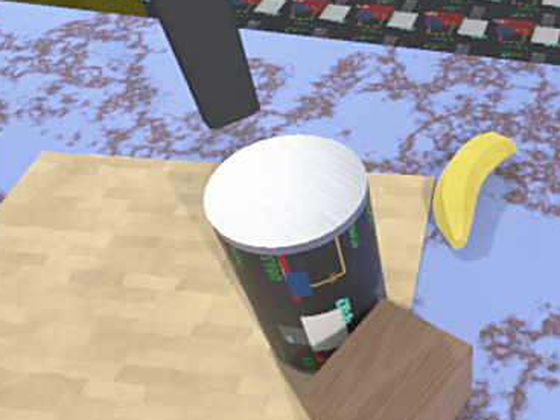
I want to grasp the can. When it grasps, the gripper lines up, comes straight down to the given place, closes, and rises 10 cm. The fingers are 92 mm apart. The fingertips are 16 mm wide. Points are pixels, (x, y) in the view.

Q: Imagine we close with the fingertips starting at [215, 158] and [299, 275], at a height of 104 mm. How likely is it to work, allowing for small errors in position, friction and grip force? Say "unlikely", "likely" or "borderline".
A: likely
